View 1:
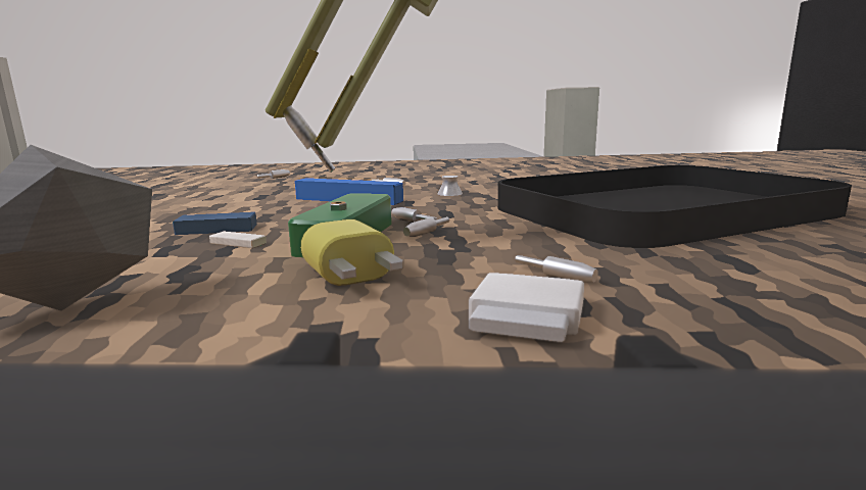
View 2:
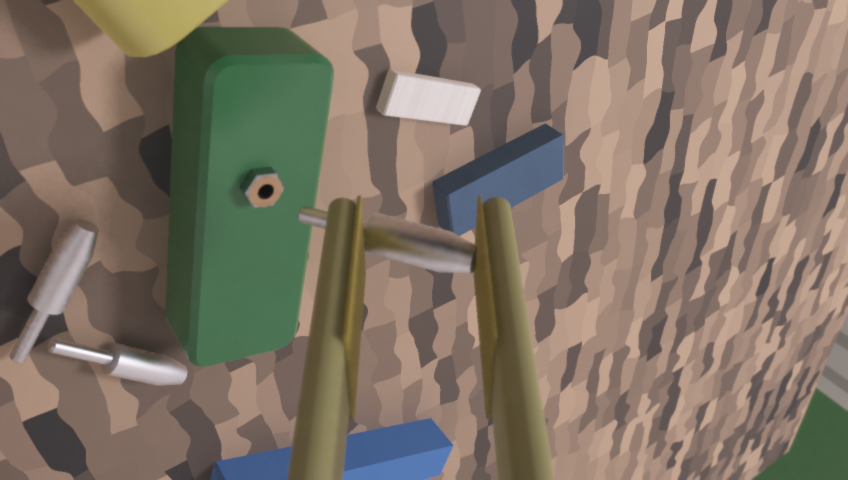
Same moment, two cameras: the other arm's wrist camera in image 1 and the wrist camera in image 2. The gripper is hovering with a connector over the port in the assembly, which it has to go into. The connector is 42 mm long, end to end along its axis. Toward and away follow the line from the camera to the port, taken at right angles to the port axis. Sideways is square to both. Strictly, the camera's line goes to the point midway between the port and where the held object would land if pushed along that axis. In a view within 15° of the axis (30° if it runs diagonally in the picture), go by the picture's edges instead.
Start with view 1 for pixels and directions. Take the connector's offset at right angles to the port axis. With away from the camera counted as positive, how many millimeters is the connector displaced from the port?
-5 mm
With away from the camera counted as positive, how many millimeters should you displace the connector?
5 mm
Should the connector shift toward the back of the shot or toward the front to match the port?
Toward the back
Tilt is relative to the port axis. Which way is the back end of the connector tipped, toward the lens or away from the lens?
Away from the lens
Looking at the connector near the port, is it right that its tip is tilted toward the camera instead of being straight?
Yes
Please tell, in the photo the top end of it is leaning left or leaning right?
left
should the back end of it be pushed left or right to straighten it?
right
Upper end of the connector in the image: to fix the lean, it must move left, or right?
right
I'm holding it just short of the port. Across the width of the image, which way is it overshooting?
To the left.
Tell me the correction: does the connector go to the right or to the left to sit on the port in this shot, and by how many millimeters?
To the right, 2 millimeters
